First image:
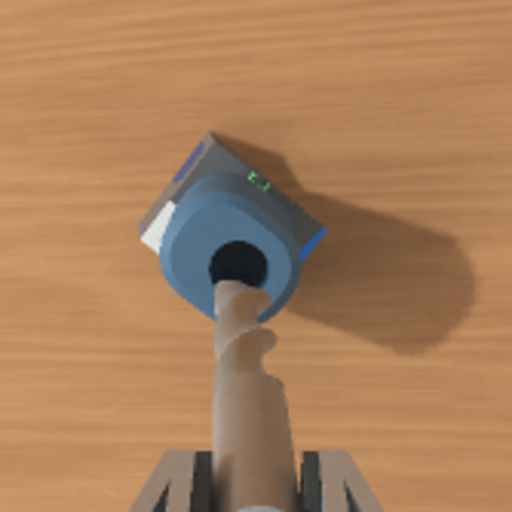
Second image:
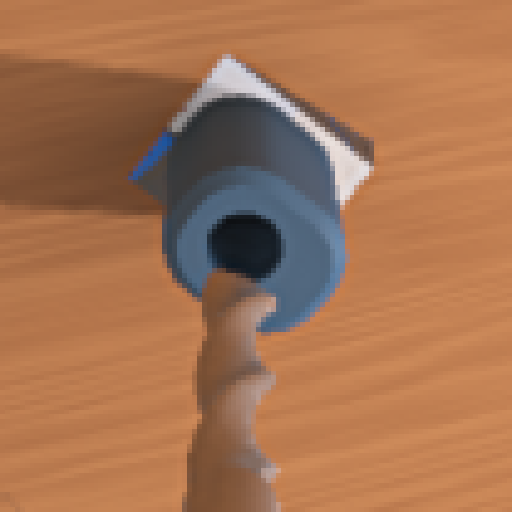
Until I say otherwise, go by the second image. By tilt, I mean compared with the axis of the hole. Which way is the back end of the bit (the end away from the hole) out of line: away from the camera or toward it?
Toward it

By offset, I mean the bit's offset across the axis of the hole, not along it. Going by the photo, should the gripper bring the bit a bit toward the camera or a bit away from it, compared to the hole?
A bit away from the camera, 1 mm.

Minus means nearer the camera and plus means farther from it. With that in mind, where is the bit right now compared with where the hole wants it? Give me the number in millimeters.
-1 mm

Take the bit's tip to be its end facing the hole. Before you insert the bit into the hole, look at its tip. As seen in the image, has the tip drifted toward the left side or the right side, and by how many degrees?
The right side, 2 degrees
